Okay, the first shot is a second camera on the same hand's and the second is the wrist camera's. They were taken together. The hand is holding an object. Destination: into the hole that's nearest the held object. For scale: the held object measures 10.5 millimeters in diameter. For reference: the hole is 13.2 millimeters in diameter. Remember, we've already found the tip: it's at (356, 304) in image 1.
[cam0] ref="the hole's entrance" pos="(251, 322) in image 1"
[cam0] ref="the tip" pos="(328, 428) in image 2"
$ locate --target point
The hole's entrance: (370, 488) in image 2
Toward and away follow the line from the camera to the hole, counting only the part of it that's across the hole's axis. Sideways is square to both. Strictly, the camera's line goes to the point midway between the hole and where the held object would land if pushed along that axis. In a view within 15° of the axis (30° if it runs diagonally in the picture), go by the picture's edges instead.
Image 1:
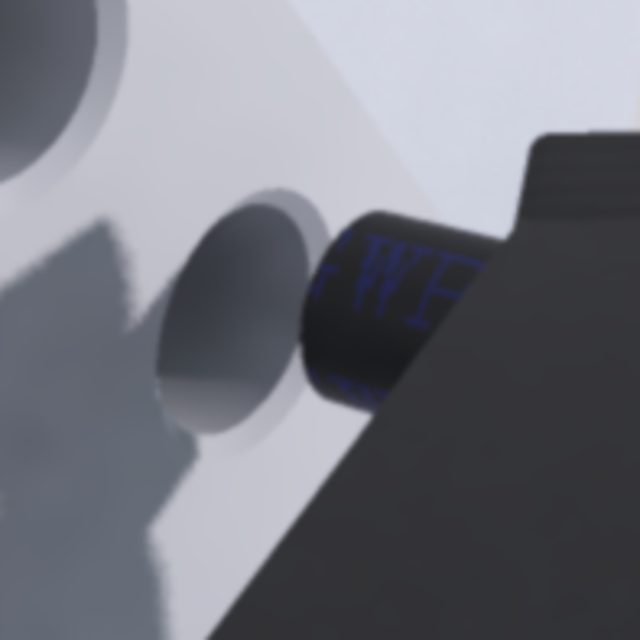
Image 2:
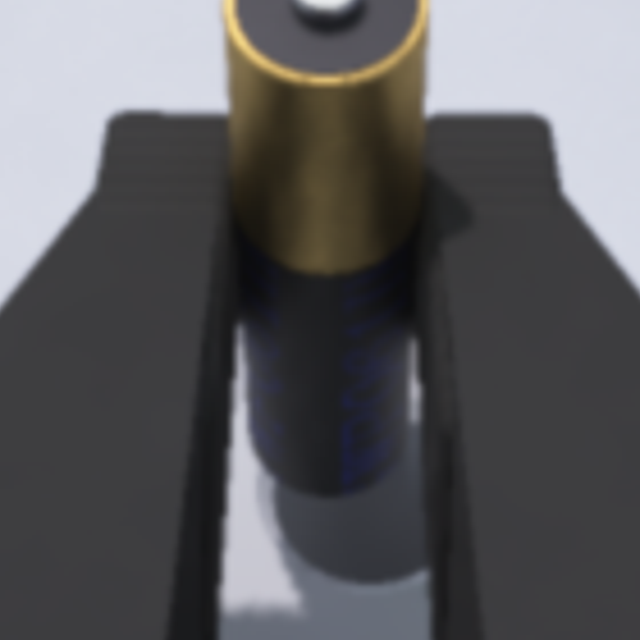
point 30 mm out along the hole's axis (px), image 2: (379, 236)
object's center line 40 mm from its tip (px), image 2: (326, 48)
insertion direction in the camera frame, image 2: [0.01, 0.57, 0.82]
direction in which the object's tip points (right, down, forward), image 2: [0.02, 0.55, 0.83]
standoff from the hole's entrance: 7.6 mm
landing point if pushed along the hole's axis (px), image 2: (328, 485)
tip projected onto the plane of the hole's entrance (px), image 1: (250, 275)
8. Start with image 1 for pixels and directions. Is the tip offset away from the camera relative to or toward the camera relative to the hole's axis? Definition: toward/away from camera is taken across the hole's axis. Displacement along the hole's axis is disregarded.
toward
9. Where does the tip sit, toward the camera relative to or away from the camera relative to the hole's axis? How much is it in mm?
toward, 1.5 mm
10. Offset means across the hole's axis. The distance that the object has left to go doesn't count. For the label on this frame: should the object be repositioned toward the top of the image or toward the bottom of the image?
Bottom
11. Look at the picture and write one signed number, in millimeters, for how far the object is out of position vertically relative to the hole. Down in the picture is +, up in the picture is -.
-2.4 mm
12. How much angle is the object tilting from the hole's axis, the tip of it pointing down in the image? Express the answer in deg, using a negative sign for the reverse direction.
0
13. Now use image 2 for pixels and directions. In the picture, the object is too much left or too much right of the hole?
Too much left
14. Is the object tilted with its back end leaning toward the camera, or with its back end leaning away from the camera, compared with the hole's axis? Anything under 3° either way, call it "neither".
neither
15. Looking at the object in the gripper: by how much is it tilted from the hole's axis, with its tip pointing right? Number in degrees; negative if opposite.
0
